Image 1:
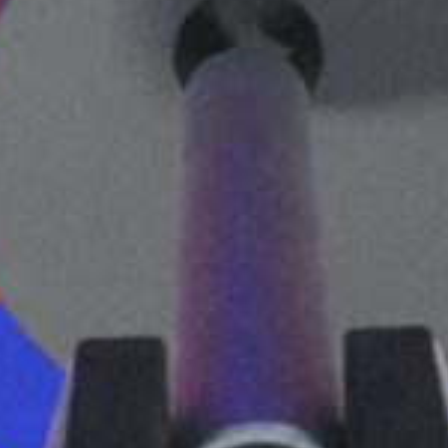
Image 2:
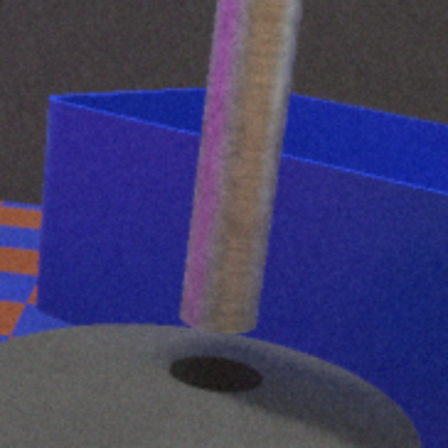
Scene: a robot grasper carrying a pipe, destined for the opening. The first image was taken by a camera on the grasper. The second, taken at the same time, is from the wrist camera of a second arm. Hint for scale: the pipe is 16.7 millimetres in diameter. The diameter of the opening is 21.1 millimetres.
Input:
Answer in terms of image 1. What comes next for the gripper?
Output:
It's lined up and straight, so push it straight in.
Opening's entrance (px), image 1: (248, 56)
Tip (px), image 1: (245, 103)
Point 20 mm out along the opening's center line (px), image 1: (250, 120)
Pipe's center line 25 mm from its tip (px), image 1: (249, 193)
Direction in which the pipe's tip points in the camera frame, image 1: [-0.03, -0.50, 0.86]
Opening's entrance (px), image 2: (216, 373)
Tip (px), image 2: (218, 320)
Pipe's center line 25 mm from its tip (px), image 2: (232, 208)
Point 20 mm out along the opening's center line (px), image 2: (227, 288)
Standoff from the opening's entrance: 12.7 mm
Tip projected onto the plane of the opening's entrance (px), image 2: (211, 374)
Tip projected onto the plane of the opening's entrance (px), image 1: (244, 64)
